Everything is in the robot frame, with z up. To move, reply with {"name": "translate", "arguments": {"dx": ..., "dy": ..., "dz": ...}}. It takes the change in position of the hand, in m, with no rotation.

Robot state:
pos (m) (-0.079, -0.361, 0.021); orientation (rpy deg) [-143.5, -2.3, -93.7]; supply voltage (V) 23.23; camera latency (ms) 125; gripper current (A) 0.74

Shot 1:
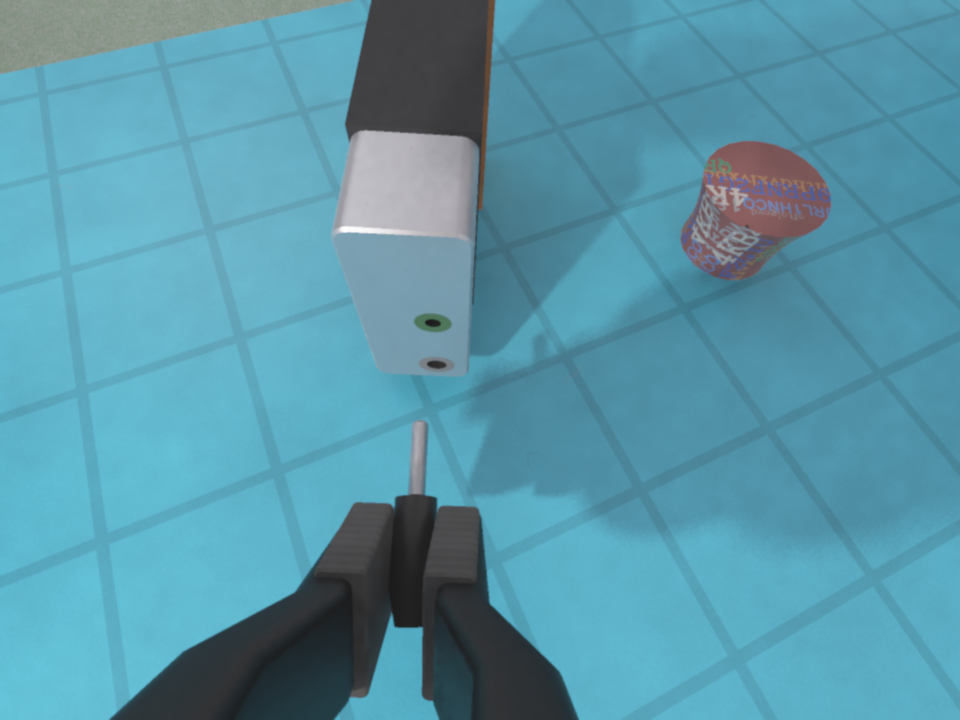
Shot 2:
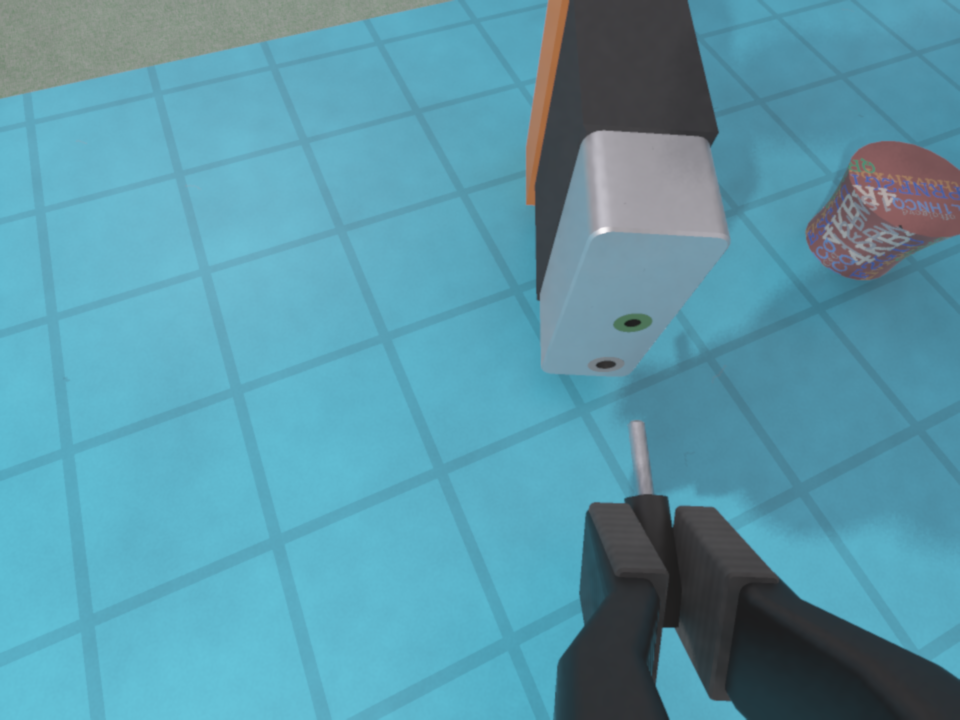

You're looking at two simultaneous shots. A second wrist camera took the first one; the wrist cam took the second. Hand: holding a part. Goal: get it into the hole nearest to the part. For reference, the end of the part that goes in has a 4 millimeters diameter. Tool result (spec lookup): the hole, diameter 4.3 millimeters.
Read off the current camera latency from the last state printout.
125 ms
